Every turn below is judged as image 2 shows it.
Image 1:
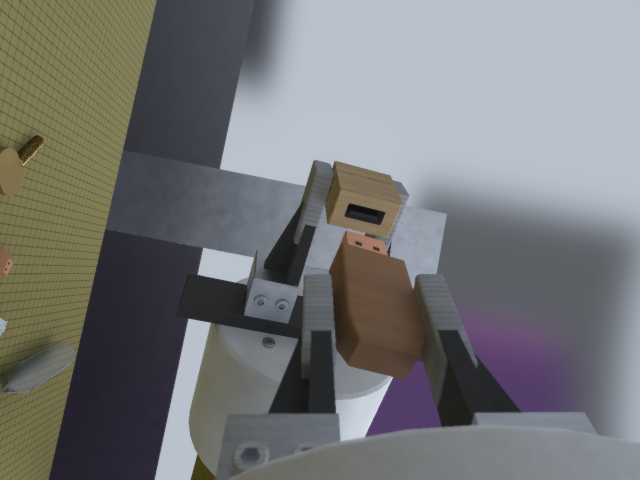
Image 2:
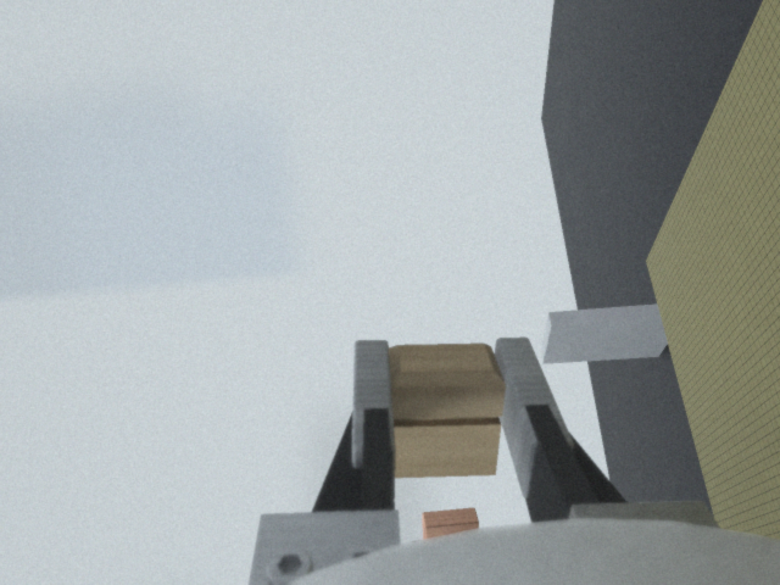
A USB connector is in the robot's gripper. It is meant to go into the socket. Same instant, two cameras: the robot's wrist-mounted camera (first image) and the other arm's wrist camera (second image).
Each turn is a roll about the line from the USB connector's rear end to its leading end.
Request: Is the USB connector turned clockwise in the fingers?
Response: no
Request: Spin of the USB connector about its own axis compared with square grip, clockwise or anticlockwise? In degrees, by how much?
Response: 18.9° anticlockwise
